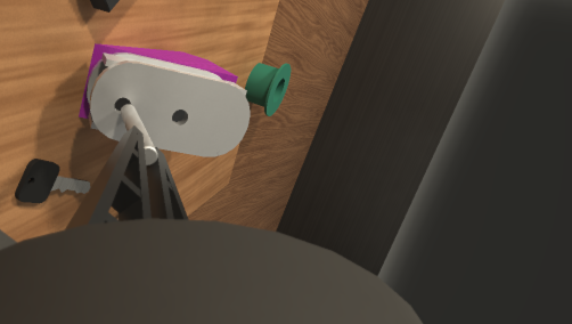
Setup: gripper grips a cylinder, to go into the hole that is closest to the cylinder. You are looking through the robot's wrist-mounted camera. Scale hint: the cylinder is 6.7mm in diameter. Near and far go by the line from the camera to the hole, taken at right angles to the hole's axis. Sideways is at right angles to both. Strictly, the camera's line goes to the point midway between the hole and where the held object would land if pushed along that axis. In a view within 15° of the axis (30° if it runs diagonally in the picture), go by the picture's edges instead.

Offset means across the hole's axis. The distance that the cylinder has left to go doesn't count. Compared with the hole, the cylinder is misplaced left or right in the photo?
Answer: Right

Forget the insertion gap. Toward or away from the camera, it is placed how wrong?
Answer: Too far away from the camera

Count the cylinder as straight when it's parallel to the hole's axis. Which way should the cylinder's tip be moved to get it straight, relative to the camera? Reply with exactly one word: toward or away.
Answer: toward
